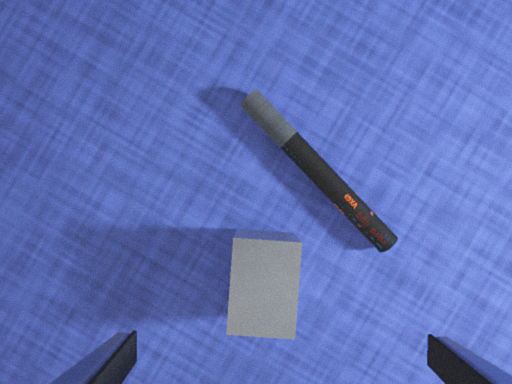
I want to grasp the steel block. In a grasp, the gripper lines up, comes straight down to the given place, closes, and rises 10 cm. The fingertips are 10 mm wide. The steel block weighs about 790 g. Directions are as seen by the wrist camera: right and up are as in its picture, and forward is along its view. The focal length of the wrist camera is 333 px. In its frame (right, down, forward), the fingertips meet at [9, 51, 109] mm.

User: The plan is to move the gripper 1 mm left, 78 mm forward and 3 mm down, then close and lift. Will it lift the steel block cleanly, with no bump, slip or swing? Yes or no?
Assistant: No
